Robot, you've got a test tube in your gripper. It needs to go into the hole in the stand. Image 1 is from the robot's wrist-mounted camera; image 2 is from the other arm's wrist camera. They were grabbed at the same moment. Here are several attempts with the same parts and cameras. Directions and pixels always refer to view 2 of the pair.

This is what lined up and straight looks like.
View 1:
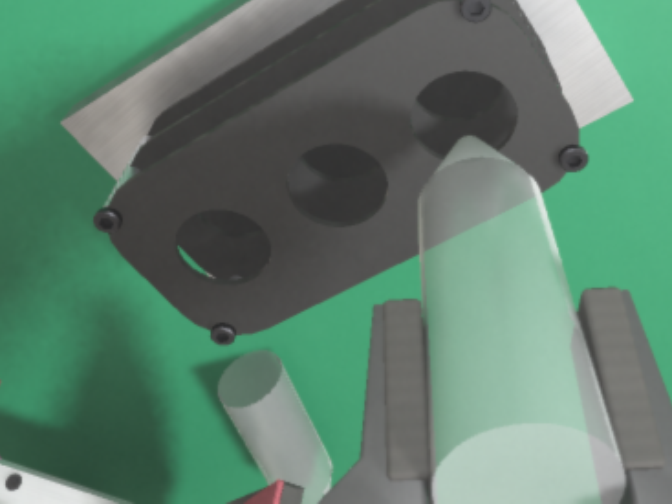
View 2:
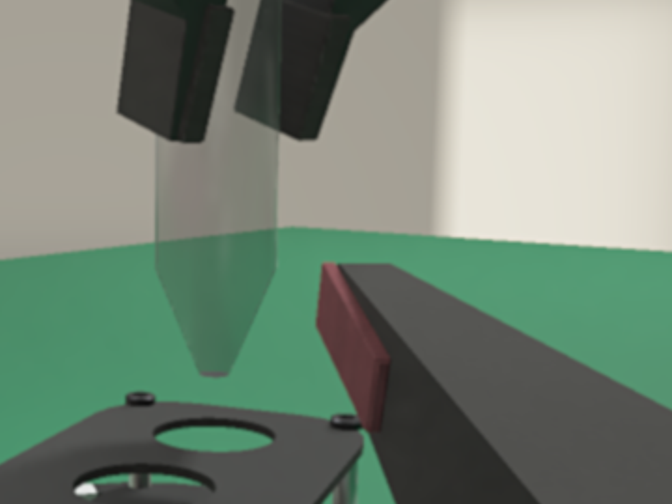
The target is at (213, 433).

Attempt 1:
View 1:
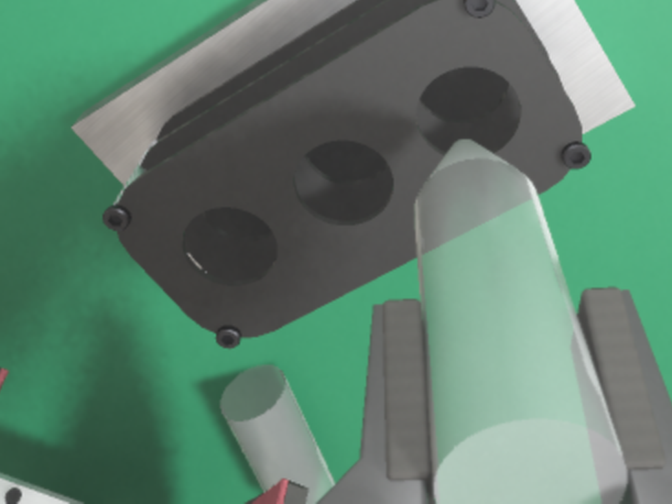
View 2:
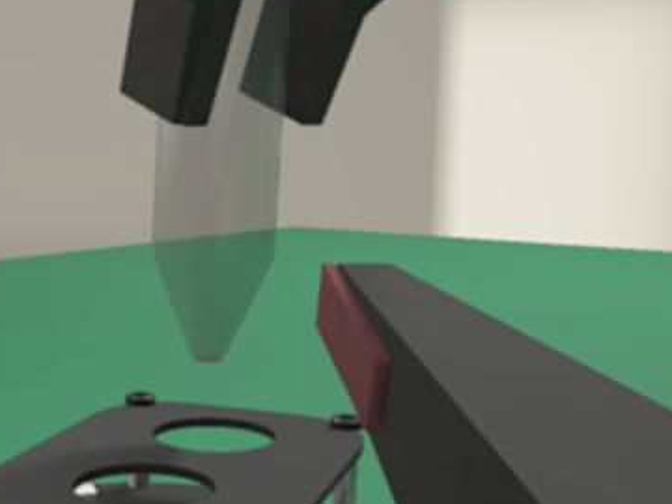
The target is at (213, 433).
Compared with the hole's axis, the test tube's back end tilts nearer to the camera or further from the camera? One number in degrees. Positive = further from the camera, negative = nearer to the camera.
-1

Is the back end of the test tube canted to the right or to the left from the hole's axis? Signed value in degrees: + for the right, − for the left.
2

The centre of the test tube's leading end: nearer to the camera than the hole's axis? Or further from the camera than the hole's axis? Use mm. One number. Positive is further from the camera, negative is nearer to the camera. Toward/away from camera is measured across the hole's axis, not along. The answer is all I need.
-1.8

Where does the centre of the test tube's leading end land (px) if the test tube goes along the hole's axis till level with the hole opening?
(206, 435)

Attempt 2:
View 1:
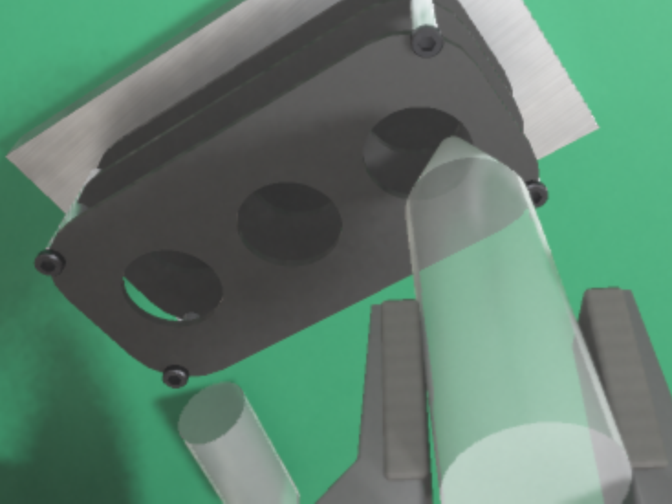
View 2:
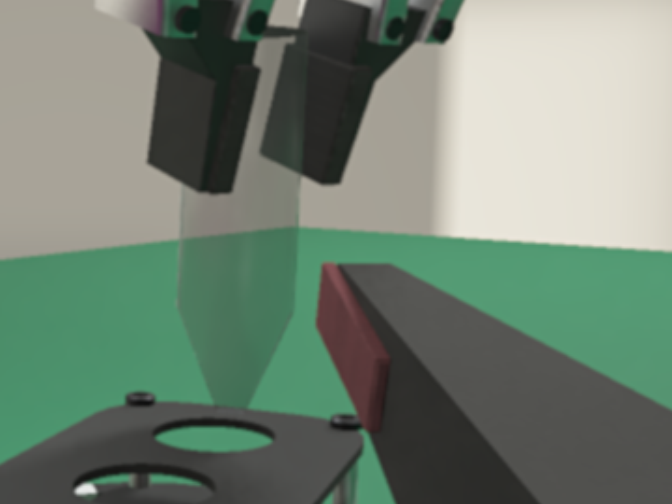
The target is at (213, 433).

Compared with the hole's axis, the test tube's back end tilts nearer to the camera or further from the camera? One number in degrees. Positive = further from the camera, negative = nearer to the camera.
1

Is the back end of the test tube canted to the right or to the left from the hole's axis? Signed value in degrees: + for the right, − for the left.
2

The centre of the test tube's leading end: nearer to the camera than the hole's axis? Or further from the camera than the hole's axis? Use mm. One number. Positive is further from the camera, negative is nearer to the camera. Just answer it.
7.1

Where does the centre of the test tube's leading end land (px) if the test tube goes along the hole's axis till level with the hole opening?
(230, 424)

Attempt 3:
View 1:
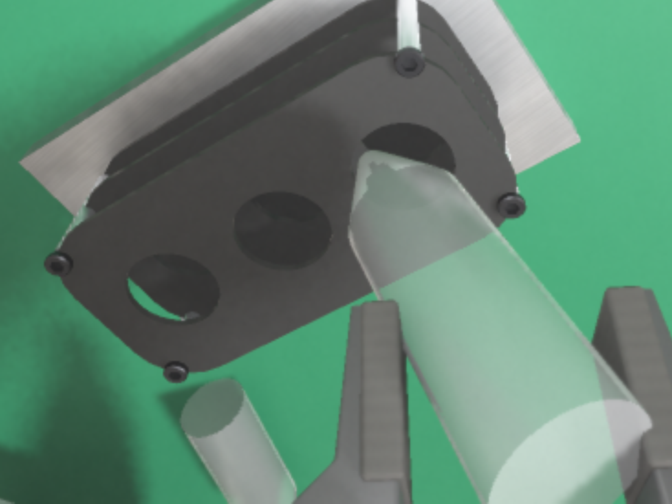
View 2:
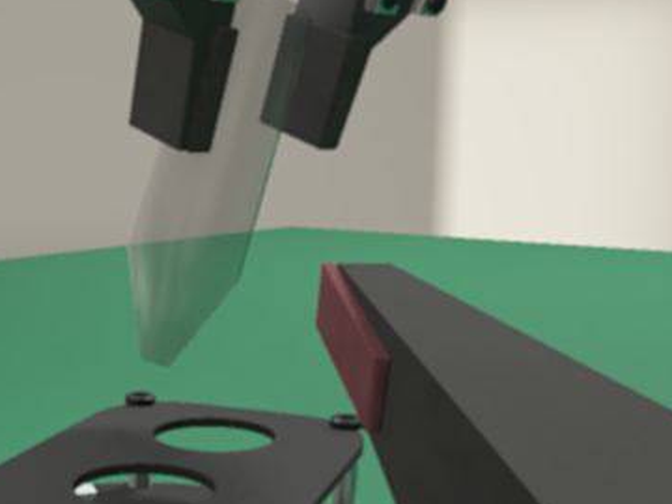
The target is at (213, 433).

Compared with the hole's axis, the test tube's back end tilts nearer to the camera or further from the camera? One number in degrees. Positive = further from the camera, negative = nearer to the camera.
14

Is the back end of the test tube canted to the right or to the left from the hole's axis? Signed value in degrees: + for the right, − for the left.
15

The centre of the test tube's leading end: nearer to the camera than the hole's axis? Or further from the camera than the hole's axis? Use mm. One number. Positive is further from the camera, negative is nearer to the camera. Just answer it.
4.2

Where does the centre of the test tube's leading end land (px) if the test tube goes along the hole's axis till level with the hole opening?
(154, 426)
